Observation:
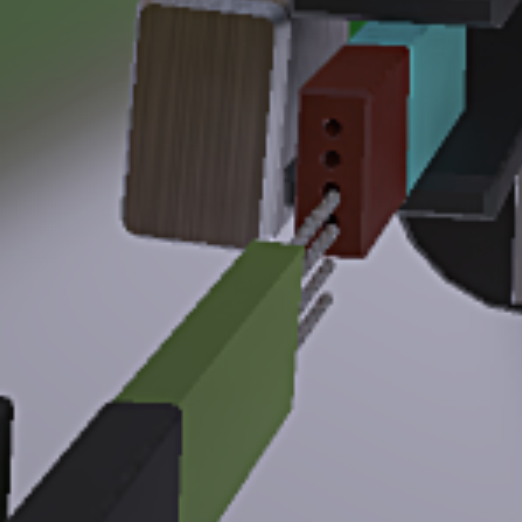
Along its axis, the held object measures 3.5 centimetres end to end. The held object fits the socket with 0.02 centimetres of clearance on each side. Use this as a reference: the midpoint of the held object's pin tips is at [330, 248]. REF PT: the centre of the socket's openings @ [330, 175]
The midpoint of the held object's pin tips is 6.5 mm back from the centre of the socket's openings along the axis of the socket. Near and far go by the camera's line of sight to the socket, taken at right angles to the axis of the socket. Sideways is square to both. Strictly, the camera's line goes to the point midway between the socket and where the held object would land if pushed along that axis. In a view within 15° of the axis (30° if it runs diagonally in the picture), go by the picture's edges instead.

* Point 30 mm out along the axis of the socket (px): [60, 509]

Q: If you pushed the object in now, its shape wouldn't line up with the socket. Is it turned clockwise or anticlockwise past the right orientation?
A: It's turned clockwise past it.

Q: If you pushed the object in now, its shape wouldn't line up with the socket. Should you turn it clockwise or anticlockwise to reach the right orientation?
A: Turn it anticlockwise.
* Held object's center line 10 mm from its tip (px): [252, 351]

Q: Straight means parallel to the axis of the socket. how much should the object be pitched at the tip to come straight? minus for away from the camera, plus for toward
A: -2°

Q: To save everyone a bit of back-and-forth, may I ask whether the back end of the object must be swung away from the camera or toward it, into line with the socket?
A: Toward
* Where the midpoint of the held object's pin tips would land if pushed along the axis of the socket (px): [368, 195]
